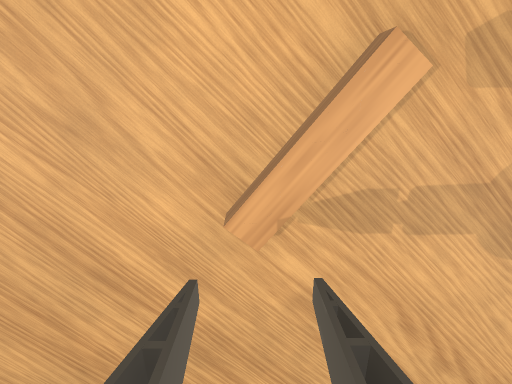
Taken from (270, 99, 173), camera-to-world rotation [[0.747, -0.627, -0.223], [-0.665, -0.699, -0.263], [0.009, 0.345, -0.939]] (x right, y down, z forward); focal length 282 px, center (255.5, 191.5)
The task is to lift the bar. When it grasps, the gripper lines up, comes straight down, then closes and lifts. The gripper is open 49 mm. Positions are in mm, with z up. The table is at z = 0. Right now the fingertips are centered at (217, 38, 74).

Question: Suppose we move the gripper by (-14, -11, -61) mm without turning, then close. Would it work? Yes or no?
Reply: No

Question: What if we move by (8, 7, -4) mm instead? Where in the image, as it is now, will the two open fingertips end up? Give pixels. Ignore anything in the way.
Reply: (201, 264) and (316, 263)

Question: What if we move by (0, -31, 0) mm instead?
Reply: (246, 331) and (354, 330)
